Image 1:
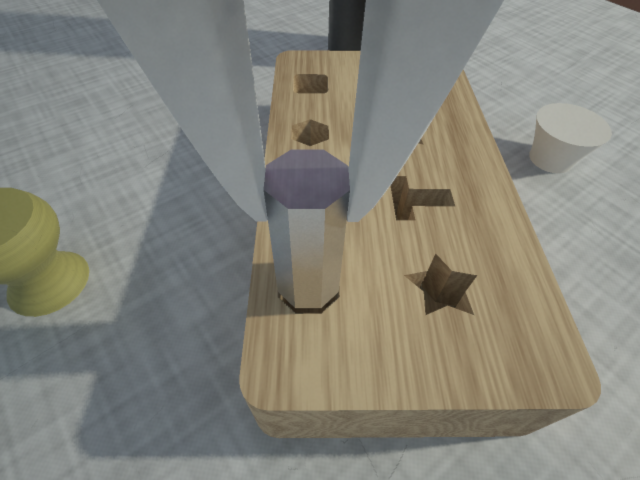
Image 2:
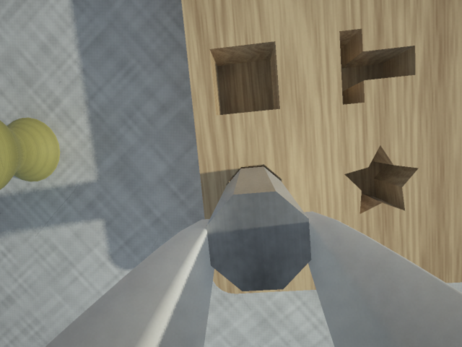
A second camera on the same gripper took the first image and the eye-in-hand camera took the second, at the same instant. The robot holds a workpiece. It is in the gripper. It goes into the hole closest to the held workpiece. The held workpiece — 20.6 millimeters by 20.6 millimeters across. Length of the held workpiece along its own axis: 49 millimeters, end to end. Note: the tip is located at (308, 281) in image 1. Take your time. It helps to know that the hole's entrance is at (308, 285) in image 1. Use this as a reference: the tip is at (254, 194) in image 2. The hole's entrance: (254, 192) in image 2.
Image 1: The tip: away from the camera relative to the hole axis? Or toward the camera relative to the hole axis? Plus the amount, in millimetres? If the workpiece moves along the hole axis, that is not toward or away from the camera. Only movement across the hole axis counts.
toward, 0.1 mm
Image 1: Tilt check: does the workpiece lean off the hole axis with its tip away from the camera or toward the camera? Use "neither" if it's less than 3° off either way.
neither
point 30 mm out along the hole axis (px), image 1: (308, 233)
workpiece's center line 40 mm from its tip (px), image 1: (307, 202)
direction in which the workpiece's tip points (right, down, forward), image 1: [-0.02, 0.60, 0.80]
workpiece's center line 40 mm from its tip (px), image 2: (257, 228)
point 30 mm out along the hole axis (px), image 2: (256, 212)
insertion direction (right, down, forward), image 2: [0.07, -0.12, 0.99]
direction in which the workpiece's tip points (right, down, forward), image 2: [0.07, -0.12, 0.99]
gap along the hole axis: 3.4 mm
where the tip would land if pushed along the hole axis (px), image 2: (254, 192)
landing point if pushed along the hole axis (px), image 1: (308, 285)
